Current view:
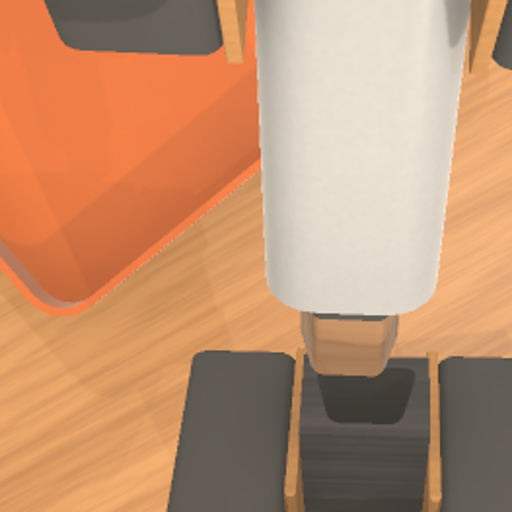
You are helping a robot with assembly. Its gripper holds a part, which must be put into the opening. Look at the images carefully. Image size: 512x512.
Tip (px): (348, 352)
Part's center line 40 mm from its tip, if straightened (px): (346, 78)

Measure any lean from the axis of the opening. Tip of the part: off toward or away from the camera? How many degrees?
Toward, 7°

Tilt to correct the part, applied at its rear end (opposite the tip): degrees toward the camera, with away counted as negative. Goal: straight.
7°
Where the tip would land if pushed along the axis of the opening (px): (348, 380)

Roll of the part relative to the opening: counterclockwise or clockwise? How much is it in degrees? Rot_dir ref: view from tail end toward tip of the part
0 deg
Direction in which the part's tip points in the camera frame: [-0.01, 0.67, 0.74]
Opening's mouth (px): (365, 394)

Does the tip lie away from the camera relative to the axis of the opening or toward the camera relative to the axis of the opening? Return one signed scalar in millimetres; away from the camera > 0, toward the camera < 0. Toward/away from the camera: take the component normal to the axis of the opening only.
+2.0

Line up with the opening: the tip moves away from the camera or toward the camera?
Toward
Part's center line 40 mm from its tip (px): (360, 42)
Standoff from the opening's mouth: 5.8 mm
